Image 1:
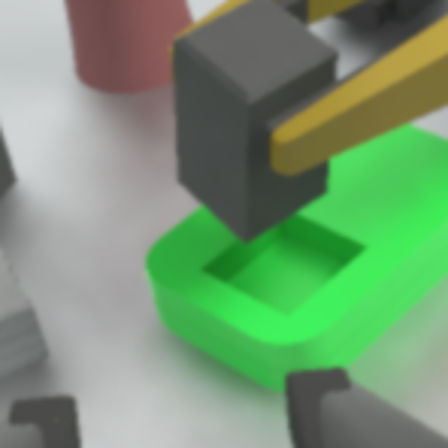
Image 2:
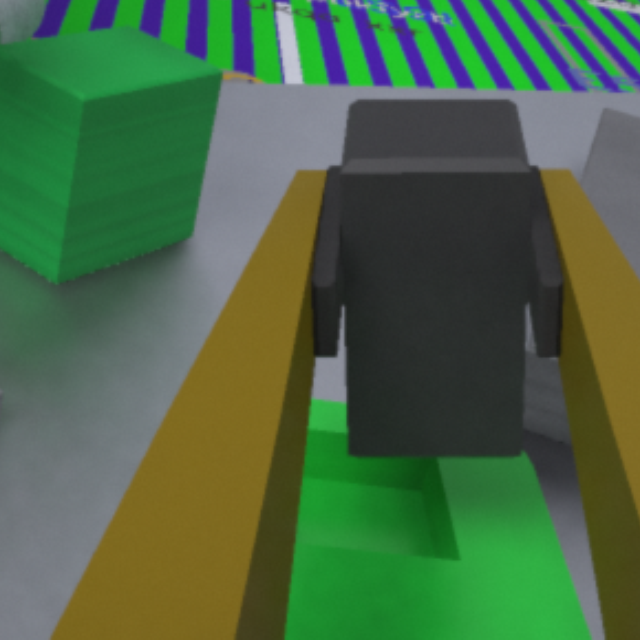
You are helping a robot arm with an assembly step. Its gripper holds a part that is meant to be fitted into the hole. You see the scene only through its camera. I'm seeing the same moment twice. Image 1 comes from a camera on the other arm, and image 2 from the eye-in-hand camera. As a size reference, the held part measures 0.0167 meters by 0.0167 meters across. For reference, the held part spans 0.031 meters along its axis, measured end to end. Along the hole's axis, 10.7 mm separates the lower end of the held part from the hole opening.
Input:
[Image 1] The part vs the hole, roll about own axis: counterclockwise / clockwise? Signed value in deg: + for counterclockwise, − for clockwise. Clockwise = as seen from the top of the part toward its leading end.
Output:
-7

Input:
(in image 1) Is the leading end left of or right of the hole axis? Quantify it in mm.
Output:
3 mm left

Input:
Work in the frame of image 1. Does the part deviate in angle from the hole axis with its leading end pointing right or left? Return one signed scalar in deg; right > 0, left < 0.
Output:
-8

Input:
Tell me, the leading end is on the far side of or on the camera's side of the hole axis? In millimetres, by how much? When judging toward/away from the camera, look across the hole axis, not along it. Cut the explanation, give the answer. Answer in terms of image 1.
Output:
5 mm to the far side

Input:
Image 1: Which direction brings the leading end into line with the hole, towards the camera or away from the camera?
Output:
Towards

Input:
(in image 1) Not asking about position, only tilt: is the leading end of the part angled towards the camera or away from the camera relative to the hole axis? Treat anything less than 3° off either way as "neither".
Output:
Away

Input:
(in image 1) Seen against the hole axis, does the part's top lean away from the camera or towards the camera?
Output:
Towards

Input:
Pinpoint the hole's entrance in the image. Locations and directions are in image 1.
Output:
(284, 258)

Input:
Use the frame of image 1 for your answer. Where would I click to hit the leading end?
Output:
(252, 191)

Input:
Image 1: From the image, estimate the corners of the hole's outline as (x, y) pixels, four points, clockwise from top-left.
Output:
(199, 269), (280, 204), (369, 247), (288, 317)

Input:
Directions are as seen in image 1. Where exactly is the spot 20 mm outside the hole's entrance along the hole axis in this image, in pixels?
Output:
(265, 159)

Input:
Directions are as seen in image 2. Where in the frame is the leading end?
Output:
(433, 413)

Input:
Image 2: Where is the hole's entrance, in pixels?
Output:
(358, 488)

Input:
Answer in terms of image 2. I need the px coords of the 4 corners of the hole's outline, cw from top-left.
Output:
(266, 423), (434, 444), (461, 561), (269, 540)

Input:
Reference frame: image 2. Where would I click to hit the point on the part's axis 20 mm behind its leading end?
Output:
(433, 237)

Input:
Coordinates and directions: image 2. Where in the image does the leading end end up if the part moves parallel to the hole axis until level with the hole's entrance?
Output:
(410, 499)

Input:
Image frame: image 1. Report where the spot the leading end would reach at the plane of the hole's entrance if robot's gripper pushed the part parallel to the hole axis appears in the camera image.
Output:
(262, 243)

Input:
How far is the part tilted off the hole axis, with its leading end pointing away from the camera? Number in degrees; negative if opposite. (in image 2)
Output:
3
